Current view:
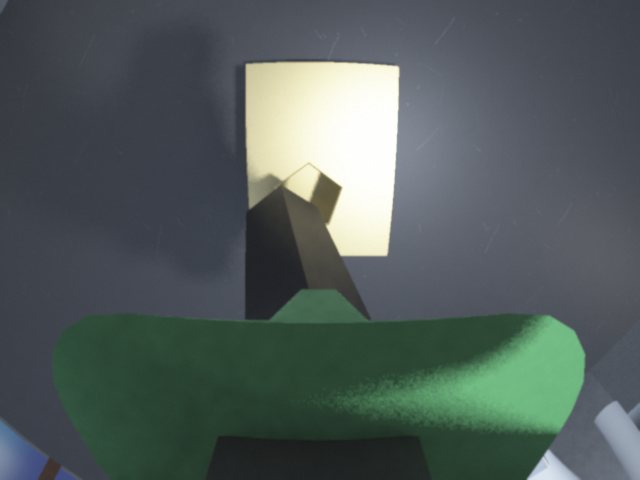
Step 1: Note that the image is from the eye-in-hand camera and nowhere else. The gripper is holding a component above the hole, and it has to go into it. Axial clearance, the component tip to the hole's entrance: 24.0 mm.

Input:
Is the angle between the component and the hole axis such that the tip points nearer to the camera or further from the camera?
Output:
nearer
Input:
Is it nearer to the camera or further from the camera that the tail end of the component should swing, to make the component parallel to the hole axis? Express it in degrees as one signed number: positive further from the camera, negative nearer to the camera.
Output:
-5
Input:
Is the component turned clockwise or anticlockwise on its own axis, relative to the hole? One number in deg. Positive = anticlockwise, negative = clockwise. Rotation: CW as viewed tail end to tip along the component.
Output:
1
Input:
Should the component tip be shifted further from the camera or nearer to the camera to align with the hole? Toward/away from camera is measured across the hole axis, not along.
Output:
nearer
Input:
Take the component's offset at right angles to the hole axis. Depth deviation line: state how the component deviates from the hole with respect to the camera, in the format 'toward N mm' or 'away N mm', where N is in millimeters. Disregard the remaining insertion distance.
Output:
away 8.2 mm
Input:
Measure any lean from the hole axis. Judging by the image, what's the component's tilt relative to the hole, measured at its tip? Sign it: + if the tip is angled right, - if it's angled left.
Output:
-11°
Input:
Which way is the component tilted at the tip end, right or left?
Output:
Left
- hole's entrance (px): [308, 197]
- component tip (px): [282, 219]
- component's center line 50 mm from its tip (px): [293, 270]
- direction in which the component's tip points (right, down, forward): [-0.19, -0.46, 0.87]
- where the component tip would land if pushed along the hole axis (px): [285, 207]
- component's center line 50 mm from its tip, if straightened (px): [272, 259]
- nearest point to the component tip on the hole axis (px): [308, 209]
